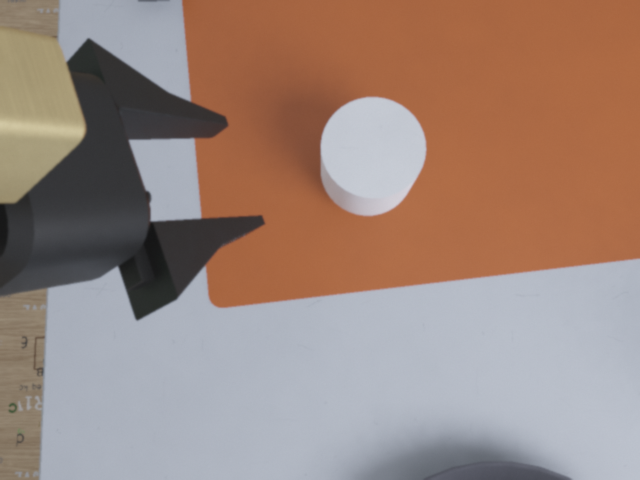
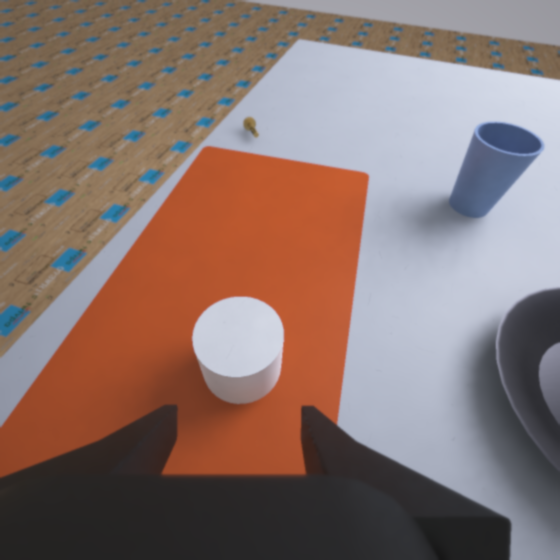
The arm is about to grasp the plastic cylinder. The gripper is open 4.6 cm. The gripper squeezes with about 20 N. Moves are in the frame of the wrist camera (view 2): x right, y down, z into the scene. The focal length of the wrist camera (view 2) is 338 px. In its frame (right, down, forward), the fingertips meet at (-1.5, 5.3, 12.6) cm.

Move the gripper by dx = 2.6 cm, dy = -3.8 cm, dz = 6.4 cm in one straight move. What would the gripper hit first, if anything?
Nothing

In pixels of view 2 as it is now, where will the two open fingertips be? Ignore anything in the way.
(258, 305) and (340, 306)
